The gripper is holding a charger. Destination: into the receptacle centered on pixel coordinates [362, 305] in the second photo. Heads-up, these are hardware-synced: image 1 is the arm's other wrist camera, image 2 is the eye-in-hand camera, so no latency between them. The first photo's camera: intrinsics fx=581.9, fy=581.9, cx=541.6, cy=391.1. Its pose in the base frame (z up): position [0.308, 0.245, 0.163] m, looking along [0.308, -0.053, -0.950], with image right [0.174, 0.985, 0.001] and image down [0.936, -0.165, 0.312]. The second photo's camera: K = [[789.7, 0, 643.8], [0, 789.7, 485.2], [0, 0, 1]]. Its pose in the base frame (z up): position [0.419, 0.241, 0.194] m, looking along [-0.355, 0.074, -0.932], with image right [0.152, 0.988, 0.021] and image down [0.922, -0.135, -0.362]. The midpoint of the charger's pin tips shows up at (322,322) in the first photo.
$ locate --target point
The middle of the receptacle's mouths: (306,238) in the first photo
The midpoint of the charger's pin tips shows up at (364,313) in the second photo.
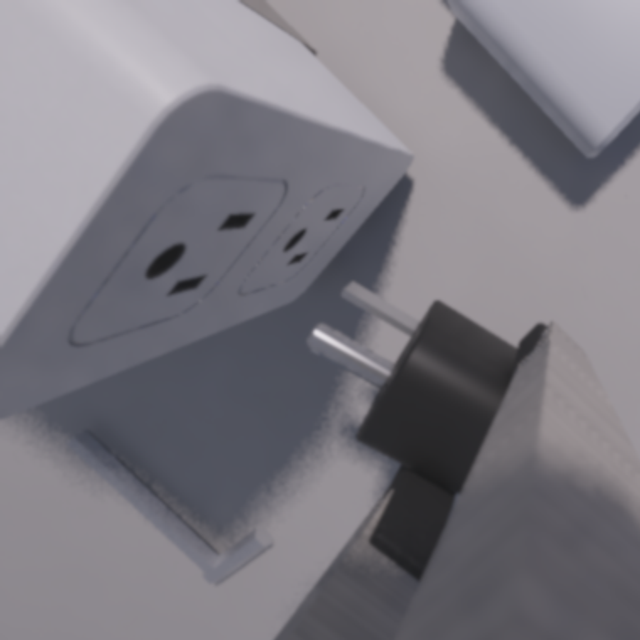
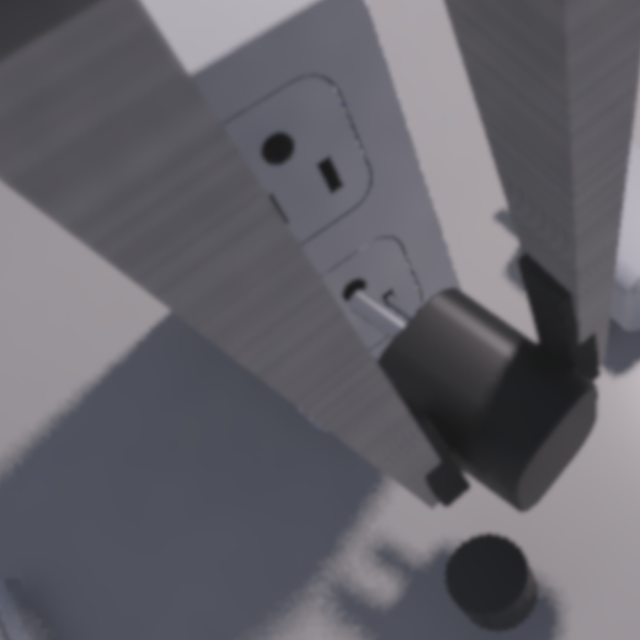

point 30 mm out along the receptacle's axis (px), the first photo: (417,338)
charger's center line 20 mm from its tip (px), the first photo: (418,377)
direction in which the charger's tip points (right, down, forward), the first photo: [-0.83, -0.50, -0.27]
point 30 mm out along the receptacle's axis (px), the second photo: (446,389)
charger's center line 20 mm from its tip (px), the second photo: (442,369)
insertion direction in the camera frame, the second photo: [-0.70, -0.67, 0.25]
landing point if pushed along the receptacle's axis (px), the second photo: (318,267)
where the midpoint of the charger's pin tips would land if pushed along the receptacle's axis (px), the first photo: (253,262)
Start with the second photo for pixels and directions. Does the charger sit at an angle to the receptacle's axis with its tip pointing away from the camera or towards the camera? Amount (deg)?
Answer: 7° towards
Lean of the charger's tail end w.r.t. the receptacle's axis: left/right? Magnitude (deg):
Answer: 9° right
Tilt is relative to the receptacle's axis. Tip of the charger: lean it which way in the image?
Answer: Right
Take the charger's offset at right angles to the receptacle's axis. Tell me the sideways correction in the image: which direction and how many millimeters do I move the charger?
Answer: Right, 1.0 mm
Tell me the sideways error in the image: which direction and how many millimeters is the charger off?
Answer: Left, 1.0 mm
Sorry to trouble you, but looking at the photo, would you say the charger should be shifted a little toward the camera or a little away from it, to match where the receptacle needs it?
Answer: away
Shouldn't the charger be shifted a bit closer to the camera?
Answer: No
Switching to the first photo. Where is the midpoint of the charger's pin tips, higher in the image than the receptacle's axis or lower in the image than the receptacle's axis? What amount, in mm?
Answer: 10.2 mm lower
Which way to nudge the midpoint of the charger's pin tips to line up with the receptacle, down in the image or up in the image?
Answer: up
